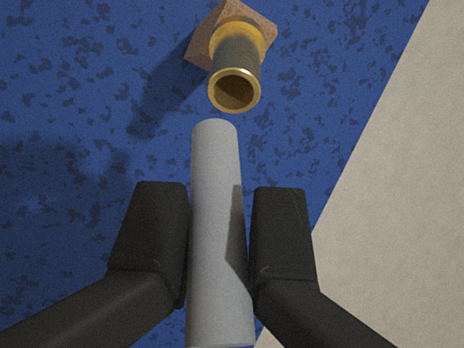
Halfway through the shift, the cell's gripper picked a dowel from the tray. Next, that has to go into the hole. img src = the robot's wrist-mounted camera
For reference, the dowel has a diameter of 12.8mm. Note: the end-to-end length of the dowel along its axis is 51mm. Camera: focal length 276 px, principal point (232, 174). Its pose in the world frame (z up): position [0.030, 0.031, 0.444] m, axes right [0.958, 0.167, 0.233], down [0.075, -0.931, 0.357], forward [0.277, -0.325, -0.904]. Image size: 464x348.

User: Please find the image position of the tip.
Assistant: (214, 134)
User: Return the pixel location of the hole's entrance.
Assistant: (233, 93)
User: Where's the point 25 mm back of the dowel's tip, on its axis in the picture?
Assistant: (216, 214)
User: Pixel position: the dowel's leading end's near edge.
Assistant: (216, 118)
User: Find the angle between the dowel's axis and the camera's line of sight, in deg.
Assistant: 47.2
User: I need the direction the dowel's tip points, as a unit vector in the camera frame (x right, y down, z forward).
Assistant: [-0.06, -0.82, 0.57]
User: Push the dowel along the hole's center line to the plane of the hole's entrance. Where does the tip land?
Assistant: (219, 98)
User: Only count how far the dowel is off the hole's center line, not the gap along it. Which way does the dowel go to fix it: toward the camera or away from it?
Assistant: Toward the camera, 2.6 mm.
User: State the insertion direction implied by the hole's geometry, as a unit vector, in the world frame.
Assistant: [0.17, 0.55, -0.82]
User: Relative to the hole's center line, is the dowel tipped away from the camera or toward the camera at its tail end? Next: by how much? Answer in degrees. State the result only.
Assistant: 2.4° away
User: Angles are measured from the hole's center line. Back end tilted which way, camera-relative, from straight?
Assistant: Away from the camera.
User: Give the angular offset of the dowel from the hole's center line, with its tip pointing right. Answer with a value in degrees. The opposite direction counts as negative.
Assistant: -7.0
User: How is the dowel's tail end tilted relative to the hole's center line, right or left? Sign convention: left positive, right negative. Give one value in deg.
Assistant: -7.0
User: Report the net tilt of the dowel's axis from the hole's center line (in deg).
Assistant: 7.4
